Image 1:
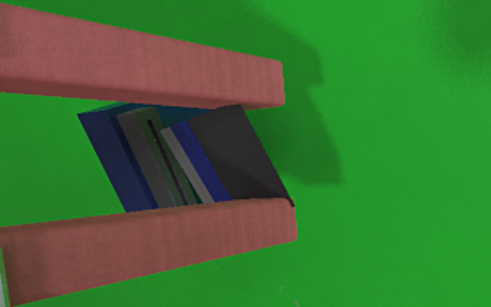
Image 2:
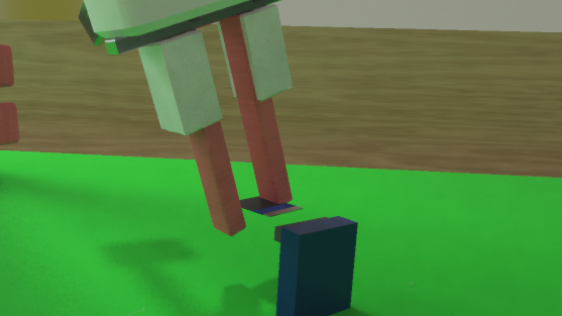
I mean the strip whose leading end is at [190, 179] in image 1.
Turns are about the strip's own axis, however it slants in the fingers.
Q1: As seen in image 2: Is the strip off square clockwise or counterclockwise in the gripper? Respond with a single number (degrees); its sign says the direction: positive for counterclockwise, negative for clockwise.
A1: -21
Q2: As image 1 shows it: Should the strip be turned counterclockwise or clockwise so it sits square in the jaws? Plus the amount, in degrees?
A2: 21° clockwise
